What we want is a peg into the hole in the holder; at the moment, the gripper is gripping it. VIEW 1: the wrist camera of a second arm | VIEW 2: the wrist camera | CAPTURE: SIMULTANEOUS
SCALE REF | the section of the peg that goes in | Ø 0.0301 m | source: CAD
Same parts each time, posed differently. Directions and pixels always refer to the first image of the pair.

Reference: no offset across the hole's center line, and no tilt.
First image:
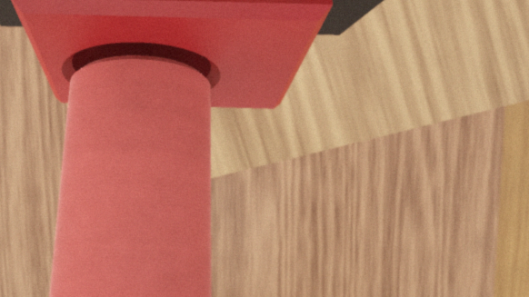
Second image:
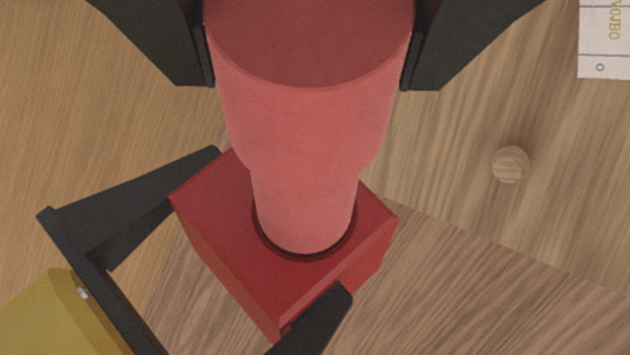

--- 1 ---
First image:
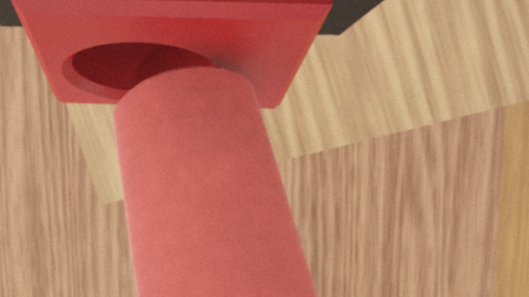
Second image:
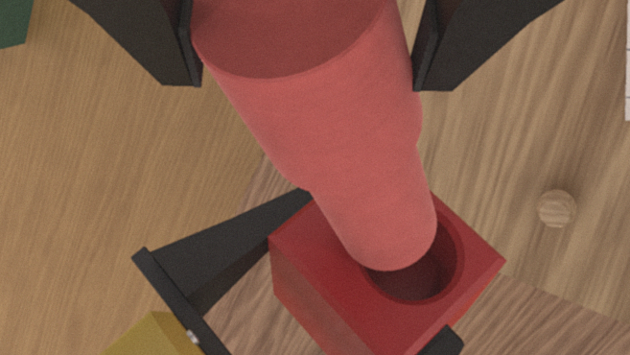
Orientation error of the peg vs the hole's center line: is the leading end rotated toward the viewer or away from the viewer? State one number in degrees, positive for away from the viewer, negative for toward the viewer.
12.1
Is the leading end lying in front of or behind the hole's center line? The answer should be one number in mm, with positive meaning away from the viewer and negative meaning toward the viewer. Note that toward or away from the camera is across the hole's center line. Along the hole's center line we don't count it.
-1.7
